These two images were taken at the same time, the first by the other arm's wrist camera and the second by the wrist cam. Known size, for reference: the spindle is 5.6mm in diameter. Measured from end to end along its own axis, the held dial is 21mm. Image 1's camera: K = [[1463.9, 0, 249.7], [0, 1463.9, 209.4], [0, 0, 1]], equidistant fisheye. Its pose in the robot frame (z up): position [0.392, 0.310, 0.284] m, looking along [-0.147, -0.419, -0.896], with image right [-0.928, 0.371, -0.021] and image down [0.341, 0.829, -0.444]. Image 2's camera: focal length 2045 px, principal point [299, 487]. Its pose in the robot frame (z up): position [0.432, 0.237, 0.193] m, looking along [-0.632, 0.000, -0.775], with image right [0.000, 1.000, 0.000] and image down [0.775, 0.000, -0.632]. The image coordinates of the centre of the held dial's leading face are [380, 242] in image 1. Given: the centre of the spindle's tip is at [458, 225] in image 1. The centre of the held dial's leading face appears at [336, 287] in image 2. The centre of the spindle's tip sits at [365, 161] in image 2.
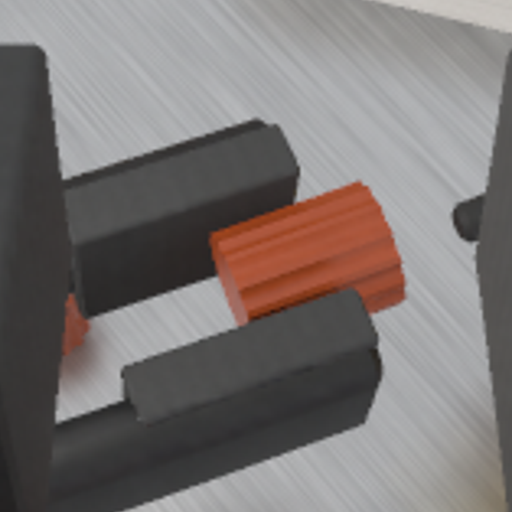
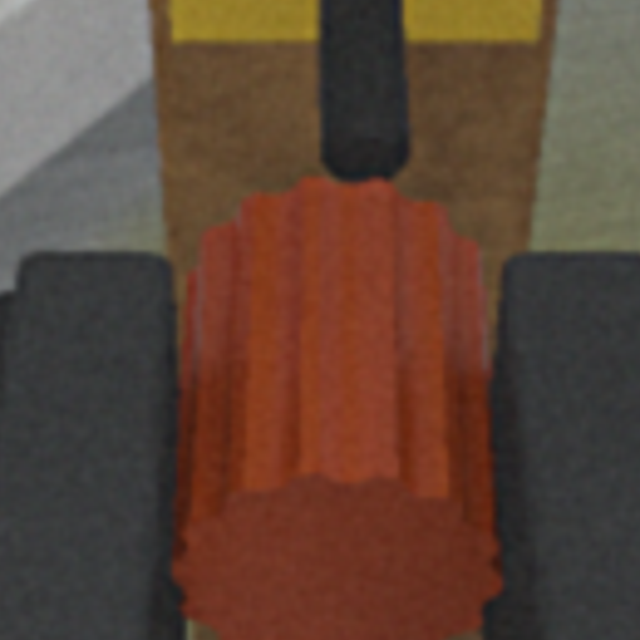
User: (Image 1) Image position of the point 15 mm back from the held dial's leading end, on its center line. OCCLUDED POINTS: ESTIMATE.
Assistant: [275, 280]
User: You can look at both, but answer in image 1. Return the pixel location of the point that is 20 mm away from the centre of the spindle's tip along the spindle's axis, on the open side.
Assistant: [320, 278]
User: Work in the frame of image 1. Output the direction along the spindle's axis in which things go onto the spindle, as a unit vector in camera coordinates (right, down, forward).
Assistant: [0.93, -0.34, 0.15]
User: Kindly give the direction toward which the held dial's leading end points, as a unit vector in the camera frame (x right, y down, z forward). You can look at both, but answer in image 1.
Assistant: [0.93, -0.33, 0.14]
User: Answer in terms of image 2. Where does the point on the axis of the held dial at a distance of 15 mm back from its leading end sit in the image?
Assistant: [336, 489]
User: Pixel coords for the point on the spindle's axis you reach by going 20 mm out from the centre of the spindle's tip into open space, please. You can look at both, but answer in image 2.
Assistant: [372, 407]
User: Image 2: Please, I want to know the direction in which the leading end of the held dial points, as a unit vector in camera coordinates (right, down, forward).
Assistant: [0.01, -0.78, 0.63]
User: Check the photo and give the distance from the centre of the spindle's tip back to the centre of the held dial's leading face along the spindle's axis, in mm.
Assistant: 10.6 mm
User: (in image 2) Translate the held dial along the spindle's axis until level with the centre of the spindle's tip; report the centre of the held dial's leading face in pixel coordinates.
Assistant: [334, 164]
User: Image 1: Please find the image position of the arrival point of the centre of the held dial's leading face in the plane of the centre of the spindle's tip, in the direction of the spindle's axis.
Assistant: [452, 214]
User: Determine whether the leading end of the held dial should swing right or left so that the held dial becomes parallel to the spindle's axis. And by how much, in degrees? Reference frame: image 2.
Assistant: Left, 1°
